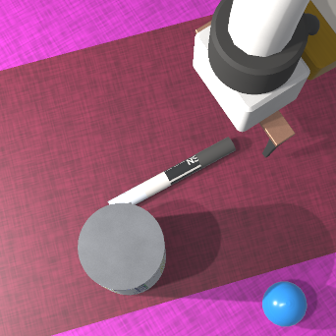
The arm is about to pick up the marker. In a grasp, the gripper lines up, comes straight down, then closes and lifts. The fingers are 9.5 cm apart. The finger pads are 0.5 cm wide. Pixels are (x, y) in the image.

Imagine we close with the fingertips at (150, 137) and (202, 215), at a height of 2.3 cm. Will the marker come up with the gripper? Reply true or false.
false
